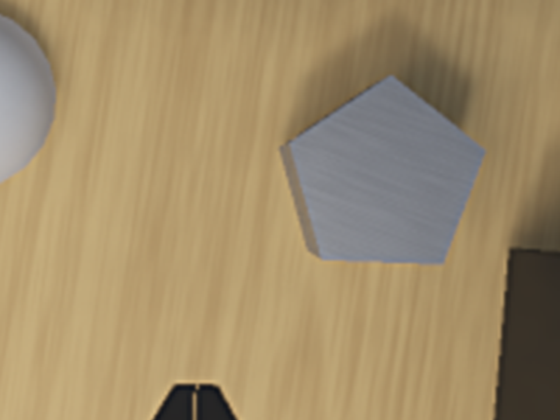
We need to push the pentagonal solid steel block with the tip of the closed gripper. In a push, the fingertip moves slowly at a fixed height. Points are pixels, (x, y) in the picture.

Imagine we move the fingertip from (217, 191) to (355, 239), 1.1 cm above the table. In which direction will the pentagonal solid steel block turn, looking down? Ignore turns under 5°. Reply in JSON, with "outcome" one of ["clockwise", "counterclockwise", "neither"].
{"outcome": "counterclockwise"}
